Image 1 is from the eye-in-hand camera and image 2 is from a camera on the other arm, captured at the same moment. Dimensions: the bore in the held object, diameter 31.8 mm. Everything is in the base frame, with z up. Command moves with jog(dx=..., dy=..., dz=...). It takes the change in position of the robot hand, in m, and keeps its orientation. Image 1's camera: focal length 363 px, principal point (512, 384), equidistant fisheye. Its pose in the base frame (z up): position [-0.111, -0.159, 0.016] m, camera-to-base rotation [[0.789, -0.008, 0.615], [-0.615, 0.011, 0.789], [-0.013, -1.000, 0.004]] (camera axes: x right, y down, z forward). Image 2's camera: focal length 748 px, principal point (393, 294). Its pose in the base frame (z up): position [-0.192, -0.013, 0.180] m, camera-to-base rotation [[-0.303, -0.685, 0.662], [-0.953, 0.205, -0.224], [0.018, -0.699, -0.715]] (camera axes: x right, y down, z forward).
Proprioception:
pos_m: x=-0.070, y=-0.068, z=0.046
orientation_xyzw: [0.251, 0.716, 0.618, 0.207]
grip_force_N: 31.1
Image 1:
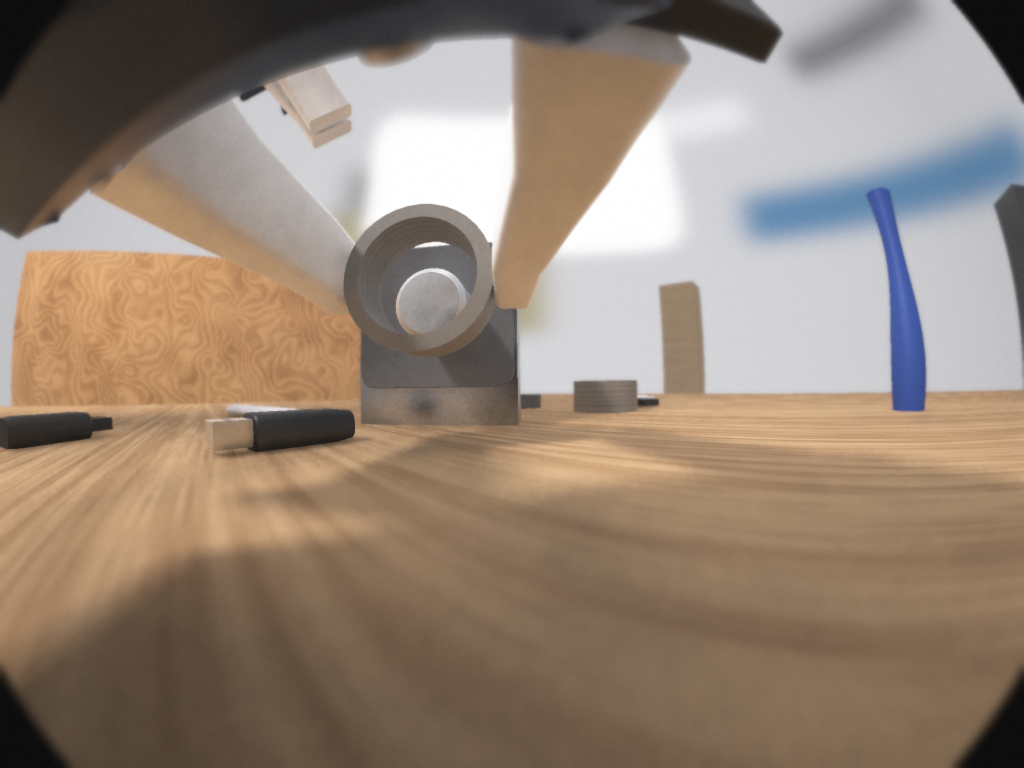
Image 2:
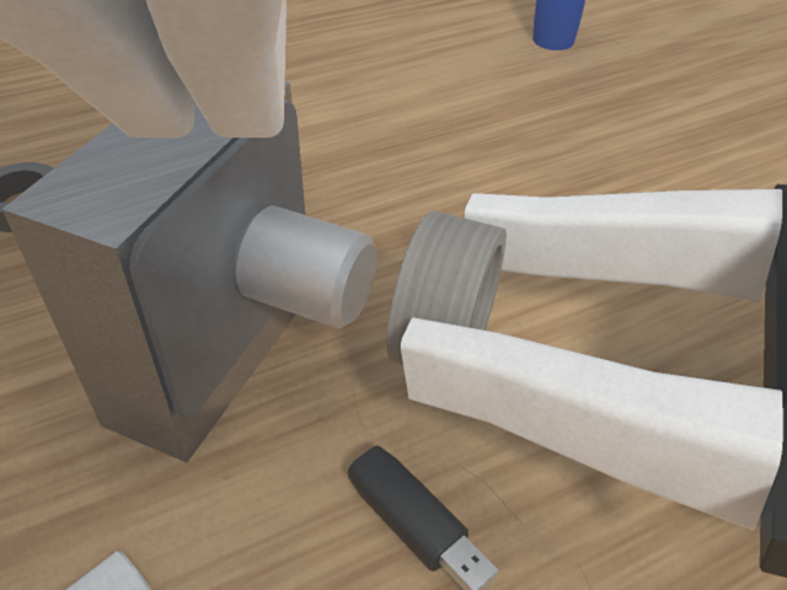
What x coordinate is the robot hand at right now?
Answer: -0.070
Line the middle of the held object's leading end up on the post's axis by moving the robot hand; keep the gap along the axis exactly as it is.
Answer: jog(dx=-0.003, dy=0.003, dz=0.000)
